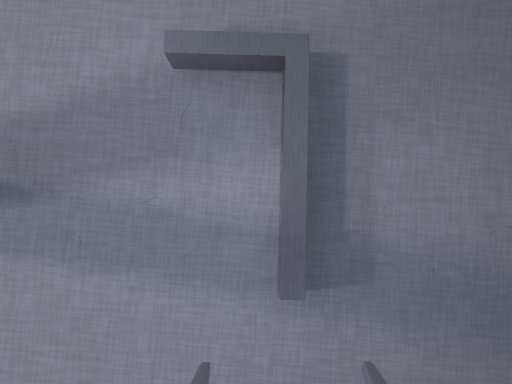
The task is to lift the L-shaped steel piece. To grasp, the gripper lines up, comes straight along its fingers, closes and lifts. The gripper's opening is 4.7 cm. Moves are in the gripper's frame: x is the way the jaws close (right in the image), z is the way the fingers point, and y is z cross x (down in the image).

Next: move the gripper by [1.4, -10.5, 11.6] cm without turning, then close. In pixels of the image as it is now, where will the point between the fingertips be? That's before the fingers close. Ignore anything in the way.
[301, 22]

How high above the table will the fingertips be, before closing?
5.6 cm

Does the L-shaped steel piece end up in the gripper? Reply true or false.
false

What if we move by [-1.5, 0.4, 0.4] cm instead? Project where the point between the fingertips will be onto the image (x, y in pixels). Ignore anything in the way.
[238, 364]
